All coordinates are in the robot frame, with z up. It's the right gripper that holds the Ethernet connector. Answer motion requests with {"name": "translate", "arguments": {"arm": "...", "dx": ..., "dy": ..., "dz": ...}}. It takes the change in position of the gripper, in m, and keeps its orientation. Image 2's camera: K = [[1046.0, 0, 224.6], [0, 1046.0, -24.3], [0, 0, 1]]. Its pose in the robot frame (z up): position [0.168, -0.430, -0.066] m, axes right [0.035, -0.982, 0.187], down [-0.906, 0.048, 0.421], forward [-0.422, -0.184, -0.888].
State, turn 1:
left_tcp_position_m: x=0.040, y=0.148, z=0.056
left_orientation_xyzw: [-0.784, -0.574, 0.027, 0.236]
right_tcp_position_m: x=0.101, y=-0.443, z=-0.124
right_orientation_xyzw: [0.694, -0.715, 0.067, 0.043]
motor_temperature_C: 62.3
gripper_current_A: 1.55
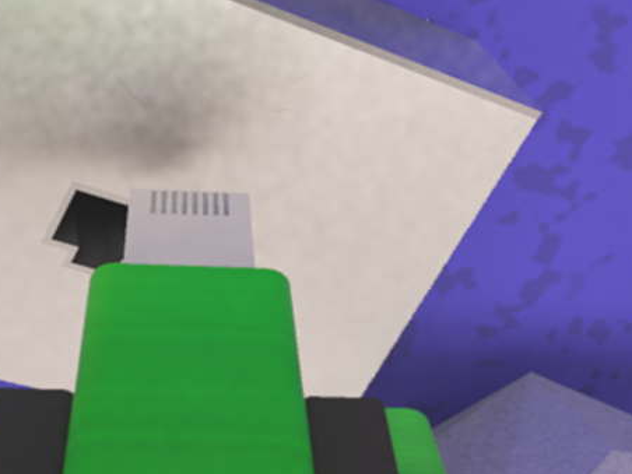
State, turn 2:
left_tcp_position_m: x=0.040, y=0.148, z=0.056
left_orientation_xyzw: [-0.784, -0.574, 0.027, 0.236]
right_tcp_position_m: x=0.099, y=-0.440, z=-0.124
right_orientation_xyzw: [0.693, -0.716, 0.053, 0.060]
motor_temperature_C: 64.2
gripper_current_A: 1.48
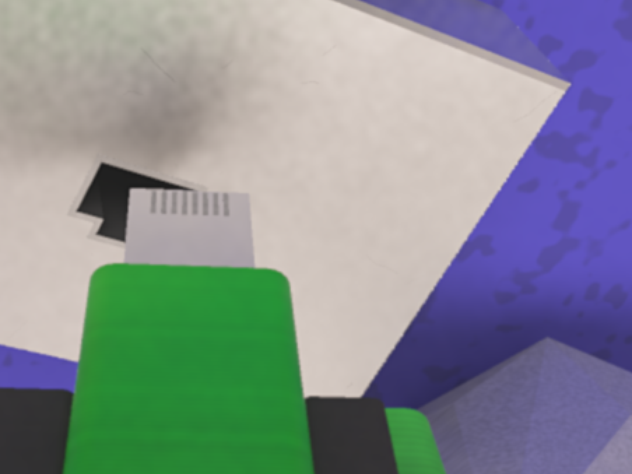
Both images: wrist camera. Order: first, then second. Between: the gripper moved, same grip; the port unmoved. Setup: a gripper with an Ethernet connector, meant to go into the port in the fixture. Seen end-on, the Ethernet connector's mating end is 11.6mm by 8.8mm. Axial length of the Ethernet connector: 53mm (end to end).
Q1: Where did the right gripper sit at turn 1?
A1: x=0.101, y=-0.443, z=-0.124
